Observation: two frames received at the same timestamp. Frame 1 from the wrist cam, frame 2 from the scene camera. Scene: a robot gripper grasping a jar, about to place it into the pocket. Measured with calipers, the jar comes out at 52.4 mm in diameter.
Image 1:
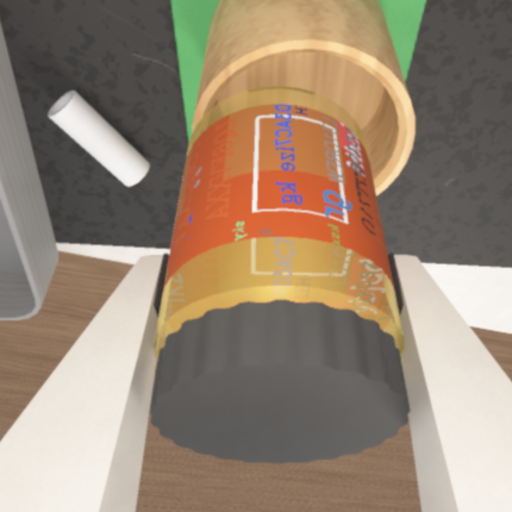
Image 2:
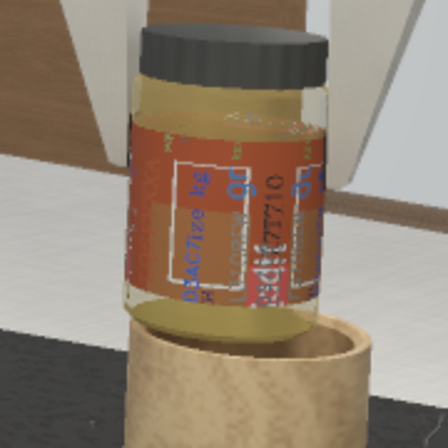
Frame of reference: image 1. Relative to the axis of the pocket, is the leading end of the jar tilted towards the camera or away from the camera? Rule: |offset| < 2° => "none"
none
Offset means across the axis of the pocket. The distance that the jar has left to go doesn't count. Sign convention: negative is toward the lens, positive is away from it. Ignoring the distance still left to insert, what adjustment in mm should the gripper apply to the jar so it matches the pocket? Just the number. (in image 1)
-3
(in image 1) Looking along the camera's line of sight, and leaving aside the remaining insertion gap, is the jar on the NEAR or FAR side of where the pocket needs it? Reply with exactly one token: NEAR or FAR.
FAR
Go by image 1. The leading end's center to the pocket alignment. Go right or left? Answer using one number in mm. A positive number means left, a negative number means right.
-8
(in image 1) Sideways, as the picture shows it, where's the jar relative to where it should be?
Too far left
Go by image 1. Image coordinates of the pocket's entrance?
[302, 145]
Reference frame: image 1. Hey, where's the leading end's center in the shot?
[277, 160]
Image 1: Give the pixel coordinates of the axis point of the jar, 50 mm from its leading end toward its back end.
[278, 301]
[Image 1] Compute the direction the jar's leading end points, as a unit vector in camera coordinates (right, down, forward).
[-0.01, -0.75, 0.66]
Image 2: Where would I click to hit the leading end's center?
[219, 318]
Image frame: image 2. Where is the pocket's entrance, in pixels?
[249, 328]
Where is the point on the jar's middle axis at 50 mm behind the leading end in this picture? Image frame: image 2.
[228, 136]
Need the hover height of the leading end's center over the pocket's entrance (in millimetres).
2 mm
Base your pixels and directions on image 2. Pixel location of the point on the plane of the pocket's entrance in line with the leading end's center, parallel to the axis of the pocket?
[218, 328]
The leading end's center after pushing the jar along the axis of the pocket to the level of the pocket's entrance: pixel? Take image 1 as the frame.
[277, 155]
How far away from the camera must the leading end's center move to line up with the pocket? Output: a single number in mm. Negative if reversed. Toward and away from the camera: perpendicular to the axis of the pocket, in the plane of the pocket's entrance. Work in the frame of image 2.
2
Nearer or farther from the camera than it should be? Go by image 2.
nearer
